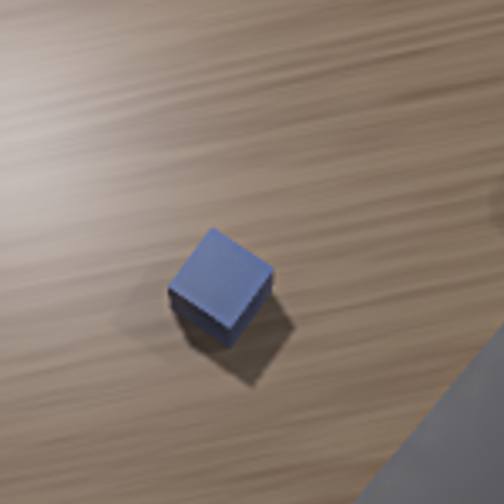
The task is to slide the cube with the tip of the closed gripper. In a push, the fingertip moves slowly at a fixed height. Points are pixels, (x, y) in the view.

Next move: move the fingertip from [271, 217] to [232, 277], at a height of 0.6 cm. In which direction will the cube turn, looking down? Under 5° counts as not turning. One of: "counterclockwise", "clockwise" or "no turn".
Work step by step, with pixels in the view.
In the view, it goes mostly down.
The center of mass is at [221, 288]. Projected to the push's height, it's at [221, 294].
The push's line passes through the center of mass.
Pushing down, through the center of mass, slides it with almost no turn.
Answer: no turn
